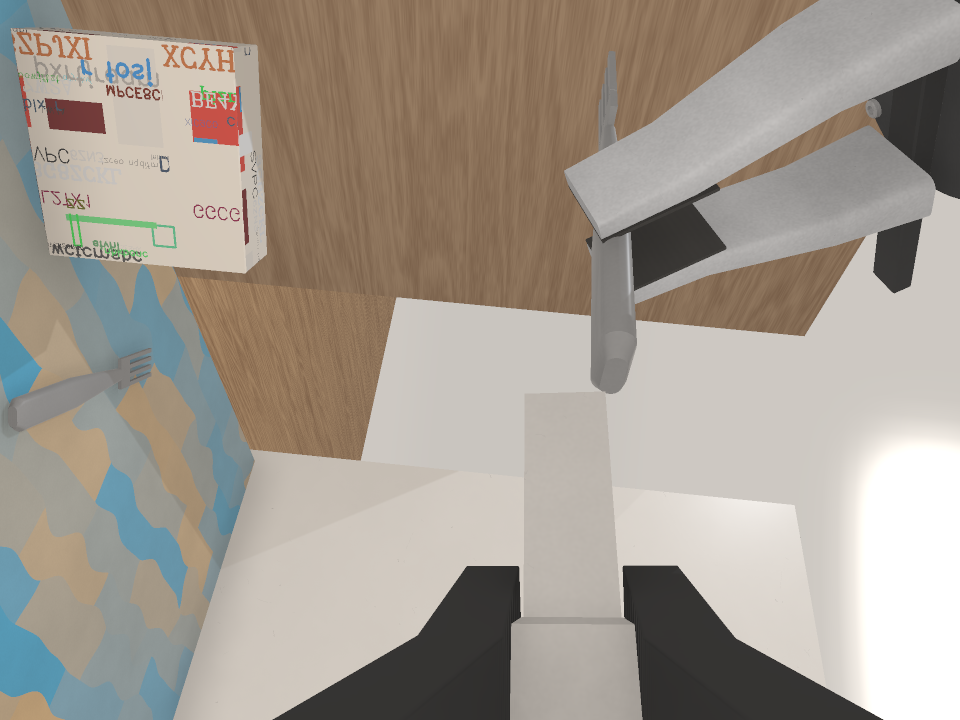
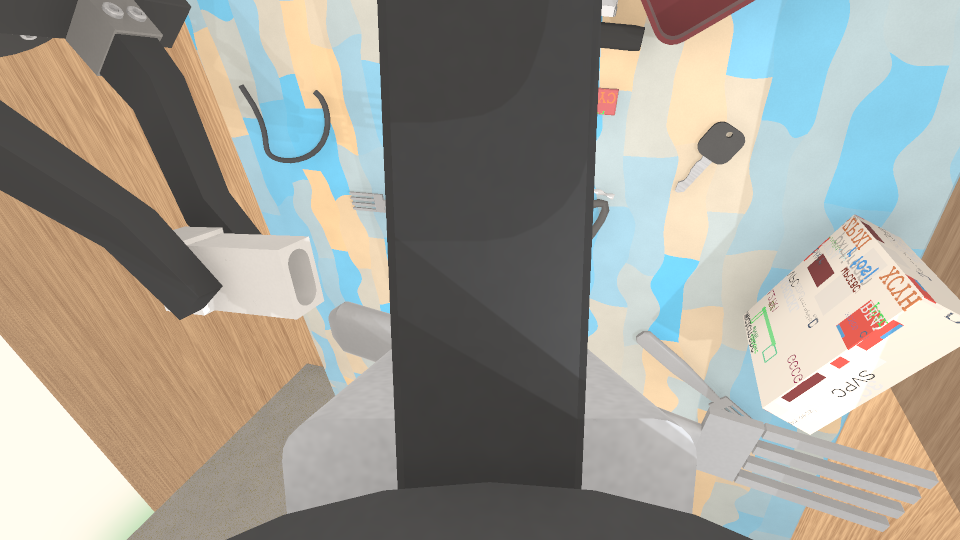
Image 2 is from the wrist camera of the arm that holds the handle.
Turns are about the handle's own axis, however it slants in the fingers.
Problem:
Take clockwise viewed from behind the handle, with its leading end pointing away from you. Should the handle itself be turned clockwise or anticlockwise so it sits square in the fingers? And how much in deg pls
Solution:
22° clockwise

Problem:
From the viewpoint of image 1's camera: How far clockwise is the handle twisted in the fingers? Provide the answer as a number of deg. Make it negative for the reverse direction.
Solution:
+22

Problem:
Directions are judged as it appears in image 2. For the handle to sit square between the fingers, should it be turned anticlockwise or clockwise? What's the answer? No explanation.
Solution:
clockwise
